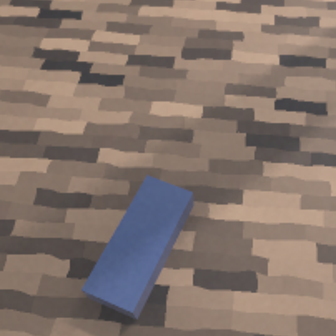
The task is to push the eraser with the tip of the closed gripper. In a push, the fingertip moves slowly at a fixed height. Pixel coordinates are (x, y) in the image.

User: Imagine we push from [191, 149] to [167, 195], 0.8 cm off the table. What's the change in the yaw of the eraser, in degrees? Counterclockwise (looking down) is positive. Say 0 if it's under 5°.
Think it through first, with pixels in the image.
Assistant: In the image, it goes mostly down.
The center of mass is at [142, 243].
The push's line passes through the center of mass.
Pushing down, through the center of mass, slides it with almost no turn.
Answer: 0
